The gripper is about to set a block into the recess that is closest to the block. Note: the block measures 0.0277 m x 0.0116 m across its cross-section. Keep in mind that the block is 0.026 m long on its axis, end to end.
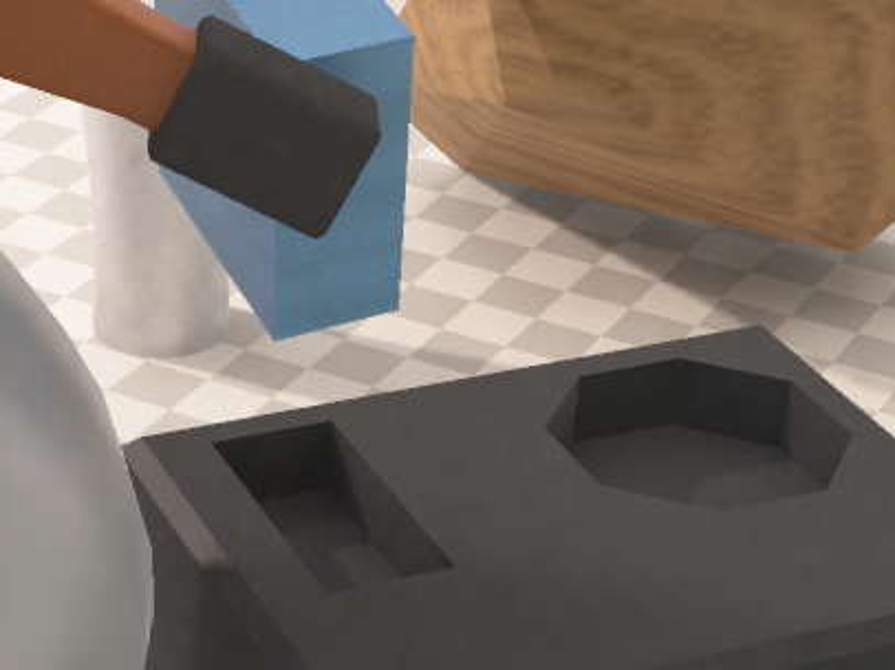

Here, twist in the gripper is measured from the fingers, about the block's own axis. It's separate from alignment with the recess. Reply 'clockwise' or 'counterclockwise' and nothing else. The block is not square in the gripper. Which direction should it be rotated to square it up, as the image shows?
clockwise
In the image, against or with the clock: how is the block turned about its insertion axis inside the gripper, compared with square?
against the clock
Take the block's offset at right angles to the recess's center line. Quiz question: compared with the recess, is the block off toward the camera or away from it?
Toward it
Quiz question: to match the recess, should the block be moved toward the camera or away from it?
Away from it
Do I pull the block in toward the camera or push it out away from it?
Push it out away from the camera, 3.0 mm.
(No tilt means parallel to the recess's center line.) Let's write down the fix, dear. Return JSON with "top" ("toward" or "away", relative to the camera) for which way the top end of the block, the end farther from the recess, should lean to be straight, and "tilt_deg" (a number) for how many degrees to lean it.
{"top": "away", "tilt_deg": 9}
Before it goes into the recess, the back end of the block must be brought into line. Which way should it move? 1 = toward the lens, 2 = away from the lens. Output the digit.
2
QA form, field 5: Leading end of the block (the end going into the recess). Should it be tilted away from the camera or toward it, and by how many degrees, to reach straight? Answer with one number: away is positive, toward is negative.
-9°
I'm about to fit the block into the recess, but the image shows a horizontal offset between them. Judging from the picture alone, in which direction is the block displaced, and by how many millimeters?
Left, 6.0 mm.
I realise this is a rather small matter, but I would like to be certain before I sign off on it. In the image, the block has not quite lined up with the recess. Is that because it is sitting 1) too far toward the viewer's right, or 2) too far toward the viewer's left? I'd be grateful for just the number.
2
